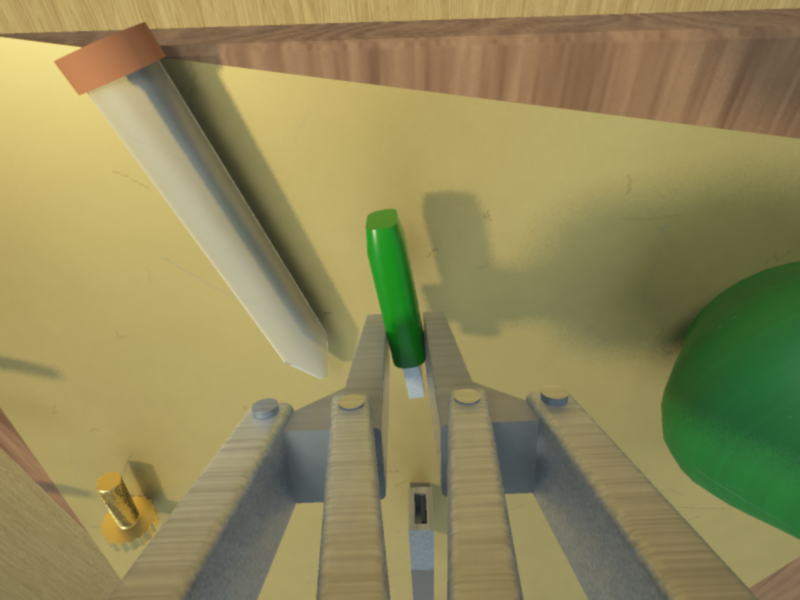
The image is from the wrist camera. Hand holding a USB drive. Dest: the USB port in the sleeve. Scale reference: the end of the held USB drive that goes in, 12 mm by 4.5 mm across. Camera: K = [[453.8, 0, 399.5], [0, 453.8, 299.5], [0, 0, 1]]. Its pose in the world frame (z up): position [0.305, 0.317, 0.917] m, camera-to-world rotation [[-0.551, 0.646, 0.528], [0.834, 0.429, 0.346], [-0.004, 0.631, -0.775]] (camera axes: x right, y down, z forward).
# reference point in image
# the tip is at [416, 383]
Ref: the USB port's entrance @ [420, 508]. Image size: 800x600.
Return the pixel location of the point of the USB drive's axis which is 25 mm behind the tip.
[401, 312]
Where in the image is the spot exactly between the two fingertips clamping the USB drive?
[406, 337]
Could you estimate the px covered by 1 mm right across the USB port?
2.6
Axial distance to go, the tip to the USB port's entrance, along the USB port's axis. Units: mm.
72.4 mm
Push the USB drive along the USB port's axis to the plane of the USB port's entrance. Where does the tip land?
[420, 506]
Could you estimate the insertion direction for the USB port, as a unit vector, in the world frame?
[0.81, 0.59, 0.00]
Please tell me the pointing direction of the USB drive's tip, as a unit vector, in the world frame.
[0.72, 0.69, 0.14]
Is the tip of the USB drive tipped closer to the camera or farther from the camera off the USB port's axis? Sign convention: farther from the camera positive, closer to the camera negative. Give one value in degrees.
-8
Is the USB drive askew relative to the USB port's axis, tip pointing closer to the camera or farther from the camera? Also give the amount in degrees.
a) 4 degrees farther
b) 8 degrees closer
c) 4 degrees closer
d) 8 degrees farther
b
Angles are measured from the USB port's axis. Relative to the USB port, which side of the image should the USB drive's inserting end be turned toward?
Left
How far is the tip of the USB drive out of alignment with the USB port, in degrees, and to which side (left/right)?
8 degrees, right
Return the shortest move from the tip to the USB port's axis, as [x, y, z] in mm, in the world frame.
[0.0, 0.0, 0.8]
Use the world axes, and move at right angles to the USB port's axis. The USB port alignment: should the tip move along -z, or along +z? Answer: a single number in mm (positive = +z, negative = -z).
0.8
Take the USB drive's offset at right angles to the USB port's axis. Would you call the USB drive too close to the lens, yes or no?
No
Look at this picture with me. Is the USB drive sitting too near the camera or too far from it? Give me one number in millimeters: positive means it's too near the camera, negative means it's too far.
-0.8 mm
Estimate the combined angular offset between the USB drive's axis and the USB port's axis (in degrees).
11
